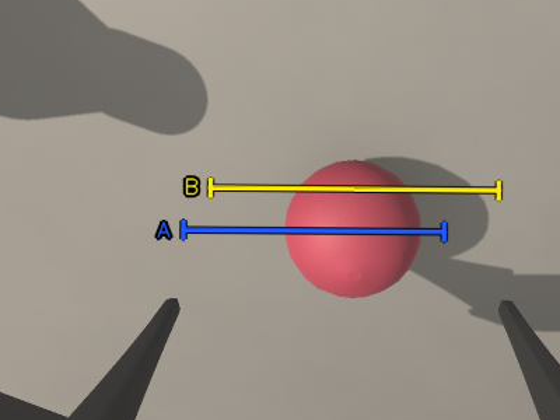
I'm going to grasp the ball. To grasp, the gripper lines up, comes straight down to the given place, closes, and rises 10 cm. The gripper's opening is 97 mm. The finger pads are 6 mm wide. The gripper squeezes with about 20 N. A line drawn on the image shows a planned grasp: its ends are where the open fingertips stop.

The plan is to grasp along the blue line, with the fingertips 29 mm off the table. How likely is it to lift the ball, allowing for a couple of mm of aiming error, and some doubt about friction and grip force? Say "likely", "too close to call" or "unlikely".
likely
